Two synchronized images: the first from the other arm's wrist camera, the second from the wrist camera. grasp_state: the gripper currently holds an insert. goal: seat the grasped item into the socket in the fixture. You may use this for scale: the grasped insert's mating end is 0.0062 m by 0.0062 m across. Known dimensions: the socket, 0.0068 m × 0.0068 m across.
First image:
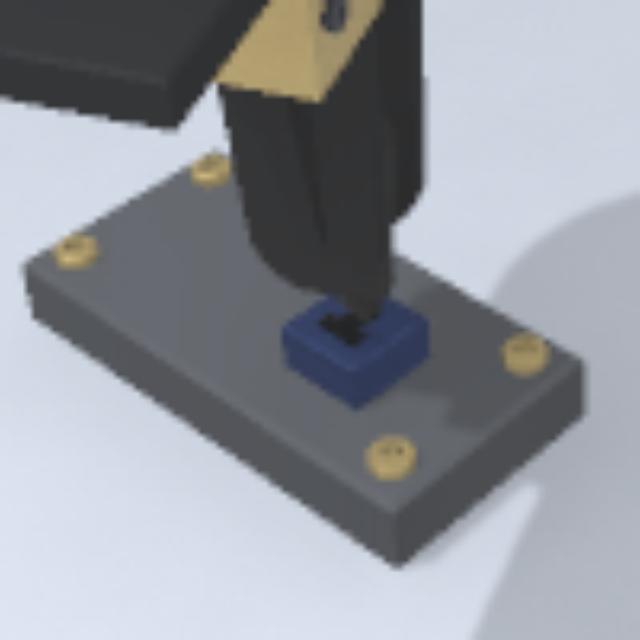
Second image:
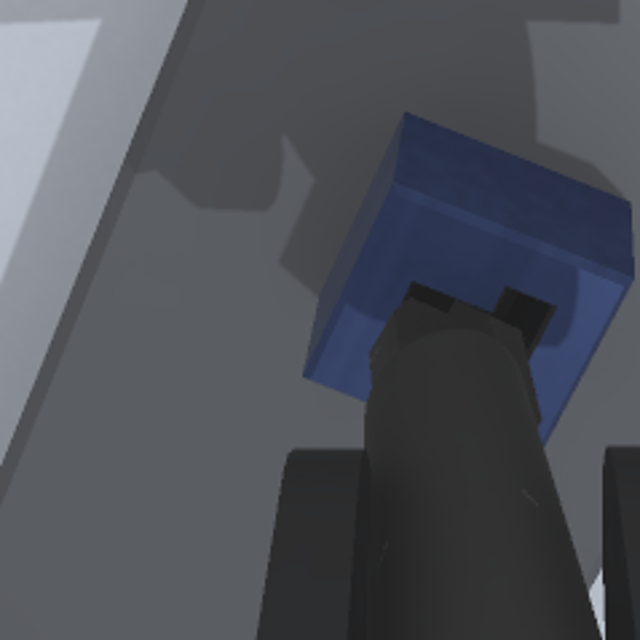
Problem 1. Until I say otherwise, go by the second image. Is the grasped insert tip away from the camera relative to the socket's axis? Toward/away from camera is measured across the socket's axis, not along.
No

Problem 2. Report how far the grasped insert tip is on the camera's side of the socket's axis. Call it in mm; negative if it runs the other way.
+1.1

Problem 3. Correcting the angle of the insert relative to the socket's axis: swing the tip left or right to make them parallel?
Right

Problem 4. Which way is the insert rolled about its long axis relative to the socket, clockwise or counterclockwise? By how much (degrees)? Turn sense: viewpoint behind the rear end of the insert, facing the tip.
Clockwise, 7°

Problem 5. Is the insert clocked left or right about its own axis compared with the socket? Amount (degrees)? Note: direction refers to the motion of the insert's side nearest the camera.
Right, 7°

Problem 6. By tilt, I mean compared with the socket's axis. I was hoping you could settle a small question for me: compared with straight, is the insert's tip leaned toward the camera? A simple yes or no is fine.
No

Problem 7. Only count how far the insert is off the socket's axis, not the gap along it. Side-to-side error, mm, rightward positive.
-1.8 mm

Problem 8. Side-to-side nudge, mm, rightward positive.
1.8 mm
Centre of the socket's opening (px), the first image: [354, 320]
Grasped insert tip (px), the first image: [367, 311]
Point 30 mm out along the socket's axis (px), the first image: [335, 130]
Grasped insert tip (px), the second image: [430, 318]
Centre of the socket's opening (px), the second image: [464, 334]
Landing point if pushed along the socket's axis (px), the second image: [431, 312]
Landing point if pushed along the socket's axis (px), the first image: [368, 314]
